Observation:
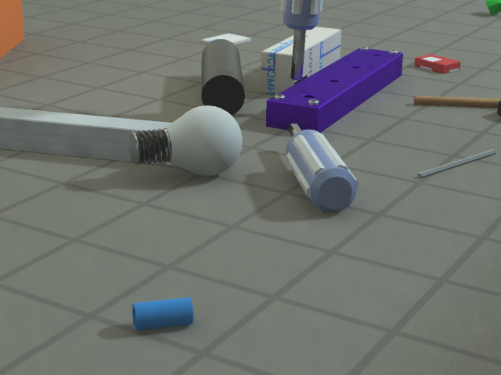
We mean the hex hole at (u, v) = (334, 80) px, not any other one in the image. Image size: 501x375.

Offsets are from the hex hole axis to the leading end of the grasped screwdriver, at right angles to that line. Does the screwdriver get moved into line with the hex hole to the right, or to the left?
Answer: right
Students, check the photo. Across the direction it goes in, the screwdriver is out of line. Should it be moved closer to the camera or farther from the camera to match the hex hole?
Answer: Farther
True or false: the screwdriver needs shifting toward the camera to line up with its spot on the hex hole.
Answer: False
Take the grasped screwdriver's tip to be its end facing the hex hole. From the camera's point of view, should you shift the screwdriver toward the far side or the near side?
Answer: The far side
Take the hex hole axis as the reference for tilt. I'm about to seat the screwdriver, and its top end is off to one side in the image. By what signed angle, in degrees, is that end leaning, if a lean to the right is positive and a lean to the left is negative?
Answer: 2°
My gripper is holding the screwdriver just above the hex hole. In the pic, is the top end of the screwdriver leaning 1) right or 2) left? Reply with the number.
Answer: 1
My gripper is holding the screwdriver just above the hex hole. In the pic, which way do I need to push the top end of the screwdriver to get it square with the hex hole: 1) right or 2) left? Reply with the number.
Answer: 2
